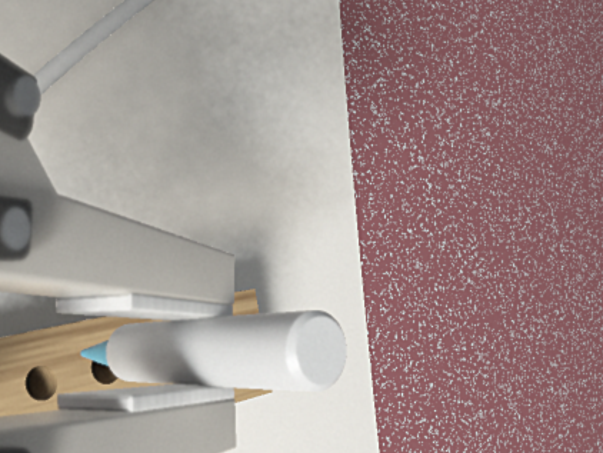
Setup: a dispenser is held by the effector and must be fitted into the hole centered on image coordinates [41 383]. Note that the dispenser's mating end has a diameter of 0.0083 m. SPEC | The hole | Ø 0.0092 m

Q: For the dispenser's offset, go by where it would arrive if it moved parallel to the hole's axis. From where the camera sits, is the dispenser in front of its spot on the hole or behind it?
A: behind
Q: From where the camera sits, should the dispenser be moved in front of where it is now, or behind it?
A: in front
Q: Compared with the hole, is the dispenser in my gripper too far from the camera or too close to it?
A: It's too far from the camera.
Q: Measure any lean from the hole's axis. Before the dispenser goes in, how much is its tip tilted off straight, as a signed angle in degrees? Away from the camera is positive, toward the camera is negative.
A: -2°
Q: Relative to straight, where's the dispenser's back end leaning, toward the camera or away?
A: It's leaning away from the camera.
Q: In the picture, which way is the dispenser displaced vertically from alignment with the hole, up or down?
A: Up
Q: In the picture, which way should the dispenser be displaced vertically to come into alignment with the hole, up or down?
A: Down
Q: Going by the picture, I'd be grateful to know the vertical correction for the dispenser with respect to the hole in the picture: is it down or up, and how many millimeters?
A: Down, 7.2 mm
